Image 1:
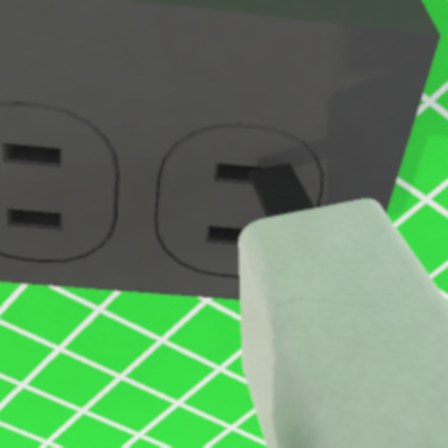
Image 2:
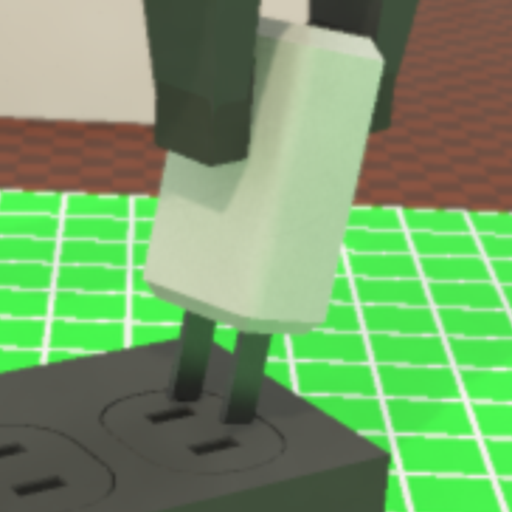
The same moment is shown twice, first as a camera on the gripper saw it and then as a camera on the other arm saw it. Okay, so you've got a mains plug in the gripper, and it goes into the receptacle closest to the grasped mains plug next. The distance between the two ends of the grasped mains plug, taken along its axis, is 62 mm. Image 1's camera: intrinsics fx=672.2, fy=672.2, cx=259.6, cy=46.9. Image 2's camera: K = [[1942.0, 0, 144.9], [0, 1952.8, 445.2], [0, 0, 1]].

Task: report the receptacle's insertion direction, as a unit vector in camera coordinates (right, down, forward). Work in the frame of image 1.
[-0.02, -0.49, 0.87]
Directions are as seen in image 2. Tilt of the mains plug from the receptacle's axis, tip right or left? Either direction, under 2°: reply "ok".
Left
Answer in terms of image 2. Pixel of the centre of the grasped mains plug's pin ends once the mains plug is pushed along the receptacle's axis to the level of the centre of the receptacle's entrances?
(208, 419)
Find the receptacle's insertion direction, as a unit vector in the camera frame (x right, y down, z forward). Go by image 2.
[-0.05, 0.90, 0.43]
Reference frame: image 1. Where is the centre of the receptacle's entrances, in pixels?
(237, 206)
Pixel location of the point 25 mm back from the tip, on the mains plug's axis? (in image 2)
(241, 258)
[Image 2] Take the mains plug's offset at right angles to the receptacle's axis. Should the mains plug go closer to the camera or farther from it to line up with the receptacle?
Closer
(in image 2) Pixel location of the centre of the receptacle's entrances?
(192, 429)
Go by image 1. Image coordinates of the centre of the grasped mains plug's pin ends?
(269, 203)
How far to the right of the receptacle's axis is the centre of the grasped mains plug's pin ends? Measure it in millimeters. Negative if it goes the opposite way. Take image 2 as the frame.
2
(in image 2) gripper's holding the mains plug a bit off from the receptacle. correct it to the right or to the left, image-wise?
to the left
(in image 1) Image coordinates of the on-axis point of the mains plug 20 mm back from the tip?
(314, 301)
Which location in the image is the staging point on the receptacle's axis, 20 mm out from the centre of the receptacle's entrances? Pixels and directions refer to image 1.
(236, 314)
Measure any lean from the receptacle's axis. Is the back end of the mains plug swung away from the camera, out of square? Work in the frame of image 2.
Yes
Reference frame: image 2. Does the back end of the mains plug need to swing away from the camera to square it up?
No
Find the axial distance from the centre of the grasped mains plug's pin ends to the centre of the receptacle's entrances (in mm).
1
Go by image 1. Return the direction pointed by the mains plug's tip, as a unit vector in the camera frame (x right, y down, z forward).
[-0.28, -0.41, 0.87]
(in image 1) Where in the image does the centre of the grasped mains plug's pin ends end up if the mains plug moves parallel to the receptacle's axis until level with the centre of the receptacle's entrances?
(268, 197)
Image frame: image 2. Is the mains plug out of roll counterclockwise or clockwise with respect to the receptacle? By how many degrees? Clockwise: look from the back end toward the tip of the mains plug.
8° counterclockwise
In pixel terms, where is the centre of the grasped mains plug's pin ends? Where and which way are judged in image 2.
(208, 411)
